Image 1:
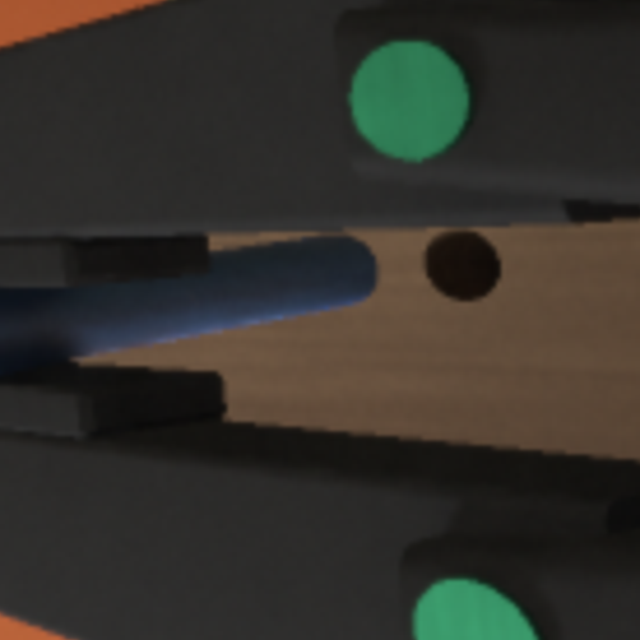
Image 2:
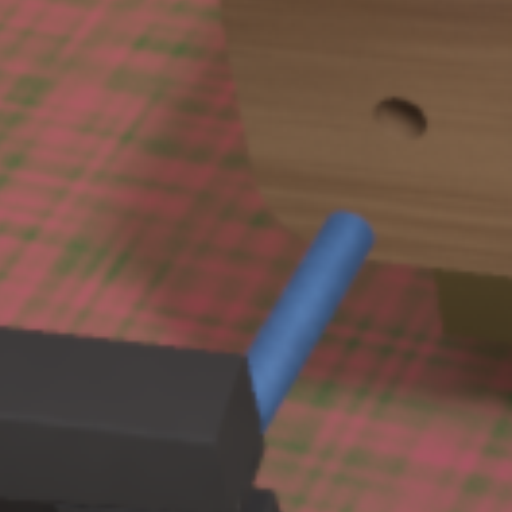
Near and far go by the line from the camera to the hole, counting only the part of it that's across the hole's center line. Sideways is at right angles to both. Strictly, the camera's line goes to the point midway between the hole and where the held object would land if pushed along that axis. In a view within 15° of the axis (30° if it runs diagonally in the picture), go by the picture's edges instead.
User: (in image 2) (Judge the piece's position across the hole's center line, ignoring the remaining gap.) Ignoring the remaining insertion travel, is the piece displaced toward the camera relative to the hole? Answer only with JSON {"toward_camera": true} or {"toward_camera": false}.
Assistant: {"toward_camera": false}

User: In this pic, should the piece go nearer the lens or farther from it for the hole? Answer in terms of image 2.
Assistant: Nearer

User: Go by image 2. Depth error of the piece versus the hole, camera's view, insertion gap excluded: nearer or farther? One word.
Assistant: farther

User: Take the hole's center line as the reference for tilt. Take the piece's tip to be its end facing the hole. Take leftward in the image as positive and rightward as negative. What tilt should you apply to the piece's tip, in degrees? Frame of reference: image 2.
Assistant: 5°

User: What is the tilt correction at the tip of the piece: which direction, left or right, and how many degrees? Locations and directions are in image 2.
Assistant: Left, 5°
